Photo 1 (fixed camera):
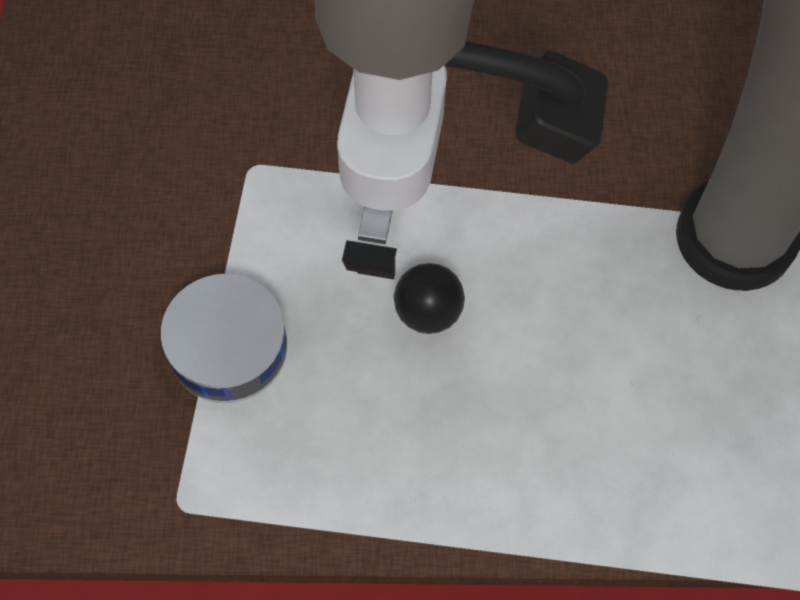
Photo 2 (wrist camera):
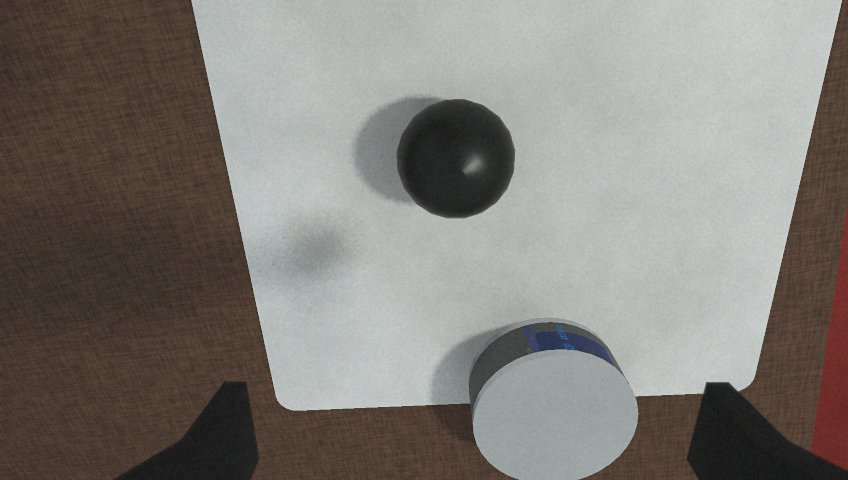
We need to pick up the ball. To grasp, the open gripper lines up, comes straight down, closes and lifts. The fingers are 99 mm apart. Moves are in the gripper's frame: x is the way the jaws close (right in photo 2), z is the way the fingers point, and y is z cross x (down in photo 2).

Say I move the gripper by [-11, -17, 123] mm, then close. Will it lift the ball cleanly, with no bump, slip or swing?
Yes.

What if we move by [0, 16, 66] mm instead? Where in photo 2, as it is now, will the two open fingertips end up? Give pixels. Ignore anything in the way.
[317, 324] and [596, 324]

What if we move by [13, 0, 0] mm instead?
[308, 421] and [752, 422]

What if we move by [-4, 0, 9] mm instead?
[250, 393] and [662, 394]

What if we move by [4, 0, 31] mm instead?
[302, 343] and [657, 343]

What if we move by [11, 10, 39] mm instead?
[335, 355] and [665, 356]

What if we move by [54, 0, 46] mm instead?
[477, 314] and [803, 314]

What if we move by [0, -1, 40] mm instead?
[295, 321] and [631, 320]

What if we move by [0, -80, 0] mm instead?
[188, 40] and [794, 37]
